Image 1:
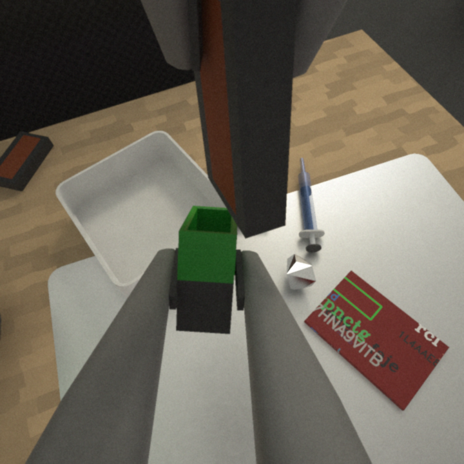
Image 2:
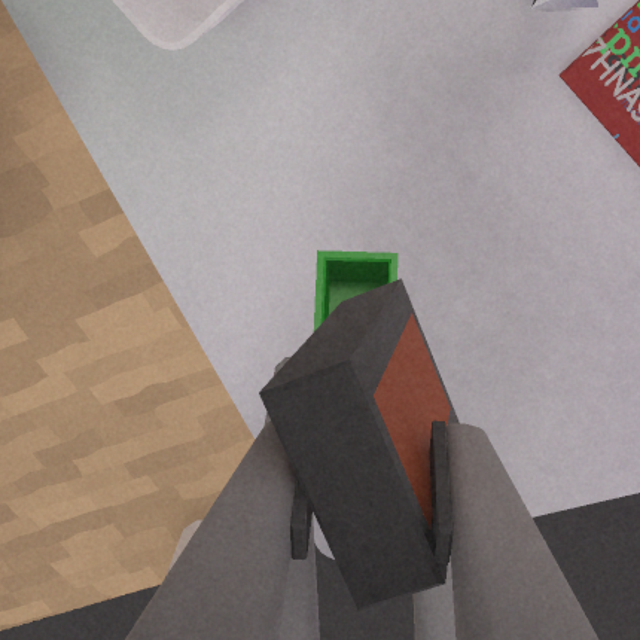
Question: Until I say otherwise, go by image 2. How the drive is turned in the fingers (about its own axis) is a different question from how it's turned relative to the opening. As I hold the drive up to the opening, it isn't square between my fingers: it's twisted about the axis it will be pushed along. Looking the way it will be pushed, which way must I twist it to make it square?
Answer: Clockwise
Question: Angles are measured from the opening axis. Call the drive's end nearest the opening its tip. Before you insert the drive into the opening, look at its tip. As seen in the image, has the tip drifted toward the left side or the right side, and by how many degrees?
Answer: The right side, 7 degrees
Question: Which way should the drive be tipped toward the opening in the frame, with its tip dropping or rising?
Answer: dropping
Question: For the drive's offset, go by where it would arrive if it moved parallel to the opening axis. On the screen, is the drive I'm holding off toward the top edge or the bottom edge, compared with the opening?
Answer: bottom
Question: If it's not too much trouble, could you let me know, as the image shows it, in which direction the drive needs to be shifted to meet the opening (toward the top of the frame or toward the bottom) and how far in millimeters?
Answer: Toward the top of the frame, 9 mm
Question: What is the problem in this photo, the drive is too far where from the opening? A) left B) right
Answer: B
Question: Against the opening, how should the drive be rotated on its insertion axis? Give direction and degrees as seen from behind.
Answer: Clockwise 22°
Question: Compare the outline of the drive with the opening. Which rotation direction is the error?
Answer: Counterclockwise
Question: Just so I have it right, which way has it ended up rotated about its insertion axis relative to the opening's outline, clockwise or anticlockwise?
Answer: Anticlockwise
